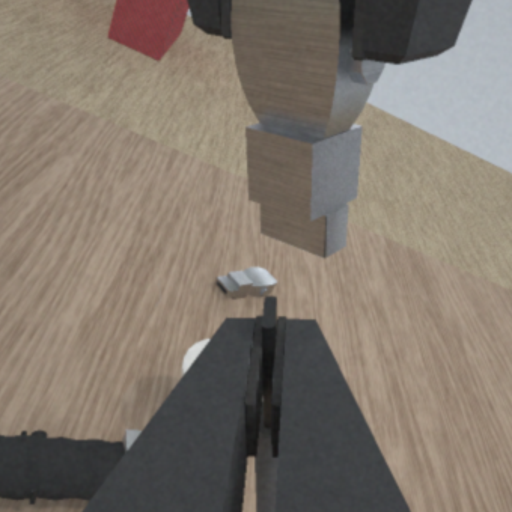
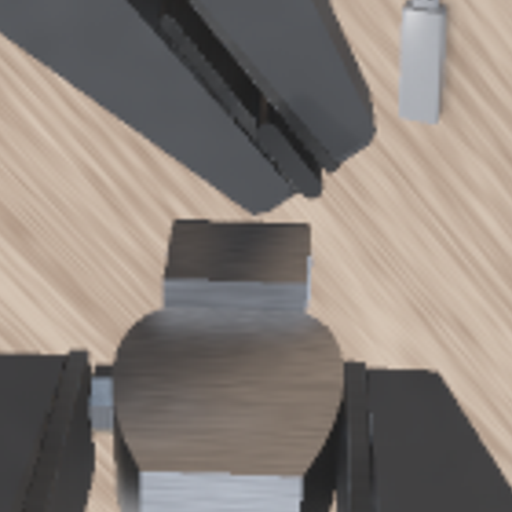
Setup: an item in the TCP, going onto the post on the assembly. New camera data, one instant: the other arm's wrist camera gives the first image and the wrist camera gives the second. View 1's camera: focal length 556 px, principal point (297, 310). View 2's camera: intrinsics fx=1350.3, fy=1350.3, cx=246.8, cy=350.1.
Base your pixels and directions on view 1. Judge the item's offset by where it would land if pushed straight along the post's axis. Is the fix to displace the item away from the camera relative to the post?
Yes
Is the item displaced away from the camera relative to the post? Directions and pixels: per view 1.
No
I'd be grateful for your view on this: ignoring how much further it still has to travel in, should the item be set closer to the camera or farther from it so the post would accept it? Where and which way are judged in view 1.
farther
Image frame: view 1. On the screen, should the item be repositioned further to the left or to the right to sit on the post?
It should be repositioned further to the left.
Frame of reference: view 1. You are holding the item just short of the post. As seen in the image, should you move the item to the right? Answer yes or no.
No
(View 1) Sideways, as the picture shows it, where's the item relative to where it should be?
Too far right
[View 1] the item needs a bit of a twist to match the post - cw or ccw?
cw
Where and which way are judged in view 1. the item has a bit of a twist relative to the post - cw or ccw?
ccw
